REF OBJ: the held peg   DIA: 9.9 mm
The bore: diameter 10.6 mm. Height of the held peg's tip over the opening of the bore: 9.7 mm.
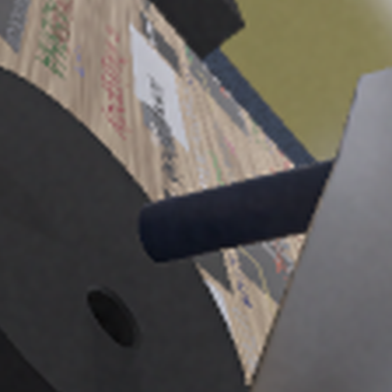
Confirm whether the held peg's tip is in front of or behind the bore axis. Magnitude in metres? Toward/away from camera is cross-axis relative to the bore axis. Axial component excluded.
Behind, 0.011 m
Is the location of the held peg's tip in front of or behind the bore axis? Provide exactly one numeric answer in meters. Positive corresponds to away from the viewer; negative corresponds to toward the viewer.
0.011
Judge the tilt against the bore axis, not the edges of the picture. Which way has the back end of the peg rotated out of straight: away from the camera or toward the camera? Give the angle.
Toward the camera, 16°
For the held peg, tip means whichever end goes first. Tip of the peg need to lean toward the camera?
Yes
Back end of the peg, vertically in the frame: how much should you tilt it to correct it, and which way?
21°, up
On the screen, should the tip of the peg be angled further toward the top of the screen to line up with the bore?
No
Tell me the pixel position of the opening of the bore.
(114, 316)
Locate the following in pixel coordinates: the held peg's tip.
(156, 232)
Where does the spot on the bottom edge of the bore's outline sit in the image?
(136, 343)
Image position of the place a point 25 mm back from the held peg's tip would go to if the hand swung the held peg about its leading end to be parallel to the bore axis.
(276, 140)
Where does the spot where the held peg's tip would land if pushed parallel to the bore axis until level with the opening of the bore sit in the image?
(113, 266)
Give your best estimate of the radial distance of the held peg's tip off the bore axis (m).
0.013 m
